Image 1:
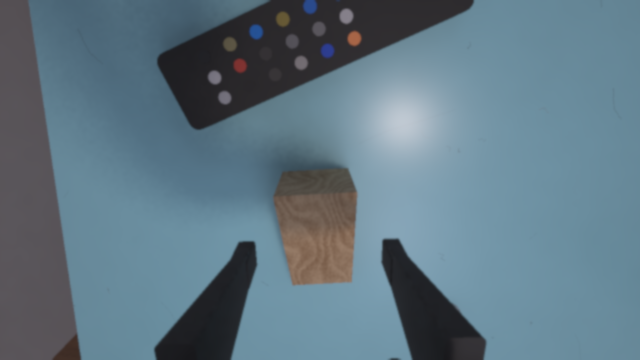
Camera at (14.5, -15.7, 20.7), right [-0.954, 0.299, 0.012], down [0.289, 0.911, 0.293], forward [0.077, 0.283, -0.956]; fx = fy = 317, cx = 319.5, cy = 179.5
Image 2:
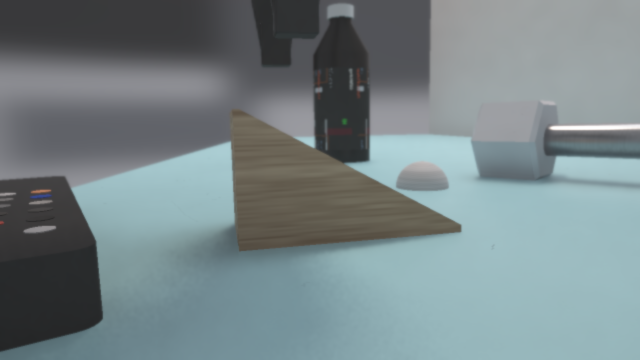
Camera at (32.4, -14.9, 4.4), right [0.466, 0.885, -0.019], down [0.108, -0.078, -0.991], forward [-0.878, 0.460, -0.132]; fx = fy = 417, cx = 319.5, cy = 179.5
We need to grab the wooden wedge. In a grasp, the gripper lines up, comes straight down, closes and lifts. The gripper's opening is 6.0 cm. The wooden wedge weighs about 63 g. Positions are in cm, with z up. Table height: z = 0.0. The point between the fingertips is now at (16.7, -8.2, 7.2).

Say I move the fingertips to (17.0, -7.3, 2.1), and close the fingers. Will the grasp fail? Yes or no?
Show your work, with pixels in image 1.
Open fingertips: (271, 225) and (364, 223)
Their height above the table: 2.1 cm
Way in: clear.
The fingers overlap it by 1.7 cm from their tips.
Width at the pads: 4.4 cm
Once gripped, the pads press on it head-on.
Weight: about 63 g
Center of mass: (318, 222), 0.0 cm horizontally from the middle of where it's gripped
The pads can hold that.
Answer: No

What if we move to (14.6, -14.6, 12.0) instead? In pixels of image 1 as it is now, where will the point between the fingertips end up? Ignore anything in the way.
(321, 123)

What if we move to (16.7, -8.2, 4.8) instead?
(318, 230)
